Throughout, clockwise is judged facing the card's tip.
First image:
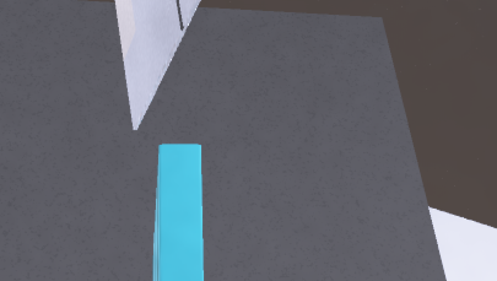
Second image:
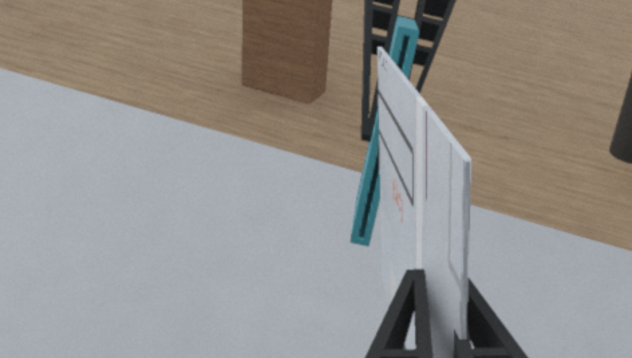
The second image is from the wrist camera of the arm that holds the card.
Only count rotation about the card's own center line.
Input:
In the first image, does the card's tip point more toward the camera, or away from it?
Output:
toward
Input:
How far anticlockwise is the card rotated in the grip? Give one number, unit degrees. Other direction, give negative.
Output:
0.2
